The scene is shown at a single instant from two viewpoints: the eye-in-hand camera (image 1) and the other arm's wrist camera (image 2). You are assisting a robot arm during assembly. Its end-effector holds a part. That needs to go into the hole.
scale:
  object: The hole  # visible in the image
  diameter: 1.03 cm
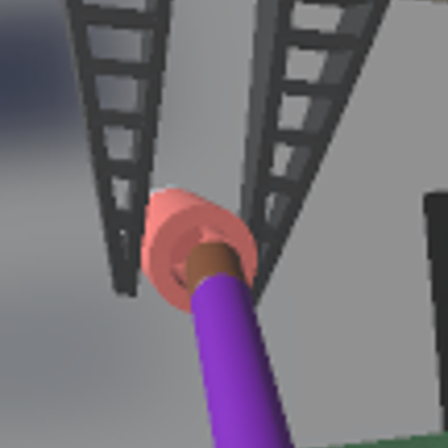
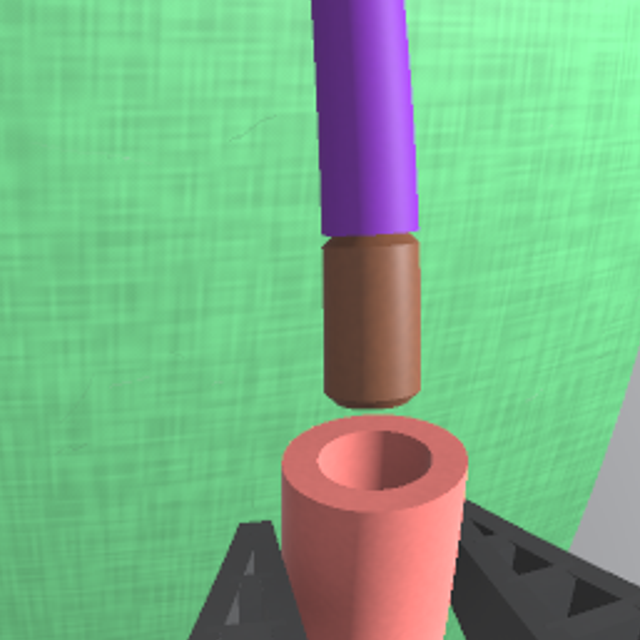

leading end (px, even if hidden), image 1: (212, 264)
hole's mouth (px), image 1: (203, 259)
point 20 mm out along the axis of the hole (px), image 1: (224, 277)
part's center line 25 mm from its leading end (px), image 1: (228, 333)
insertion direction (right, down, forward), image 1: [-0.03, 0.01, 1.00]
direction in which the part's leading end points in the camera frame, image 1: [0.04, -0.22, 0.97]
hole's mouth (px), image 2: (375, 458)
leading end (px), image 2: (372, 400)
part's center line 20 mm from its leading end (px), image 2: (368, 173)
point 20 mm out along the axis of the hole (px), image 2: (381, 252)
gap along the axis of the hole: 6 mm
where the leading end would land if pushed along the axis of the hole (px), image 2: (370, 459)
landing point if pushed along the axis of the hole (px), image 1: (206, 259)
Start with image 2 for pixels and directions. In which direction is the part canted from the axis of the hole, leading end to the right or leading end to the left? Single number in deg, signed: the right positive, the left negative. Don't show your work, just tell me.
2
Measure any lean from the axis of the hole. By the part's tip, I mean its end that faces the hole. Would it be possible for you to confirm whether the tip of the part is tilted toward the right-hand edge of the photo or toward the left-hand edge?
It is tilted toward the right-hand edge.
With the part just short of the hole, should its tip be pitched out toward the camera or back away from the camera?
Back away from the camera
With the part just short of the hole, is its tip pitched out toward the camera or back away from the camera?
Out toward the camera
